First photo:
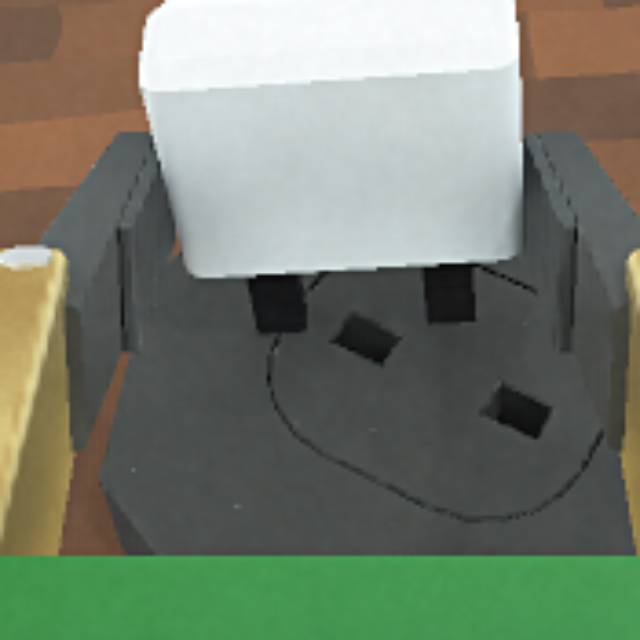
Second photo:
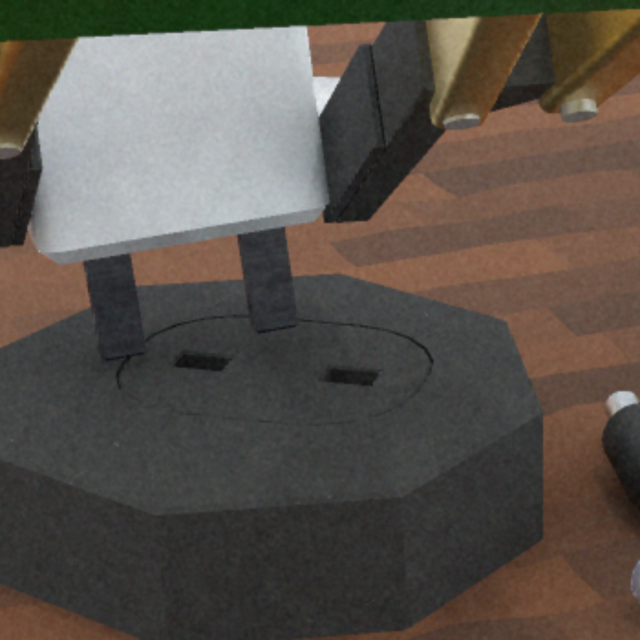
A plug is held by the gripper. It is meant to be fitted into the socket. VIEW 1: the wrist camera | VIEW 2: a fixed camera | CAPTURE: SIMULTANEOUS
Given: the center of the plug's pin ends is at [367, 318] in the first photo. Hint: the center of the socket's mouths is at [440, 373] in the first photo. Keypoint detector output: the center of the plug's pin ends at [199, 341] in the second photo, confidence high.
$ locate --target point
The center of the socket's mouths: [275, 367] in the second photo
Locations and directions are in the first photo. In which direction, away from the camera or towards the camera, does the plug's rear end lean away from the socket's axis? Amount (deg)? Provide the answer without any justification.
away, 7.3°
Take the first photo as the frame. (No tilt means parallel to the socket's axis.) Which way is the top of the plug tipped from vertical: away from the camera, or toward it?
away
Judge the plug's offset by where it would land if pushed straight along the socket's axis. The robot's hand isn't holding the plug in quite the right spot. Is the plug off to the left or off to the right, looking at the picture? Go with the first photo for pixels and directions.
It's off to the left.
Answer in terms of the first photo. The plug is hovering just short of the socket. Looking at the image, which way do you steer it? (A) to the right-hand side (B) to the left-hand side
A
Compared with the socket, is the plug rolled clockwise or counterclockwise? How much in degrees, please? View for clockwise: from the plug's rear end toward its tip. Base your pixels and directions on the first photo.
counterclockwise, 30.0°
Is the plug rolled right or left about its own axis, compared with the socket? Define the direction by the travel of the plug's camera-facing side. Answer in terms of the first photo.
right
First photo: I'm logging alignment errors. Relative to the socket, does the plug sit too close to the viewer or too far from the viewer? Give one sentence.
It sits too far from the viewer.
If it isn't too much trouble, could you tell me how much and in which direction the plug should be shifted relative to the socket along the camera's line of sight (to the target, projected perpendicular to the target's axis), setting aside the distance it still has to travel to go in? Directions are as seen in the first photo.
6.9 mm toward the camera
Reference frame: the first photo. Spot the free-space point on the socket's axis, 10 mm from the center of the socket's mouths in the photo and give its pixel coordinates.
[441, 331]
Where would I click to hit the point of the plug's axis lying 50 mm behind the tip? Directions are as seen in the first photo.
[325, 20]
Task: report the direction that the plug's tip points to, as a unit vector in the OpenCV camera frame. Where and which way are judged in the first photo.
[0.10, 0.71, 0.70]
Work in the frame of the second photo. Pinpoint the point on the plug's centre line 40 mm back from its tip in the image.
[154, 60]
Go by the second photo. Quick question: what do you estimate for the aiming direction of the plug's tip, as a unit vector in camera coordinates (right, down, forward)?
[0.10, 0.90, 0.42]
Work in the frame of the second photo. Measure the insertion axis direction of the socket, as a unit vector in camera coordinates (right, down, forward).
[0.00, 0.86, 0.51]
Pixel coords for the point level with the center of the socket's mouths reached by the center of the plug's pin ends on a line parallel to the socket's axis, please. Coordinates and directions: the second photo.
[200, 356]
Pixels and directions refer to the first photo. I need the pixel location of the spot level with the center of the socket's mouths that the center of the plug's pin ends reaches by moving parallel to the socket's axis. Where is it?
[367, 328]
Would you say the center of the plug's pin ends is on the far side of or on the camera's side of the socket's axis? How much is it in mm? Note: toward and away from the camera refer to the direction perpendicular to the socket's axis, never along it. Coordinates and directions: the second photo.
far side, 5.3 mm
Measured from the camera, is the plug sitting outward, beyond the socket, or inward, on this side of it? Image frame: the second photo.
Outward
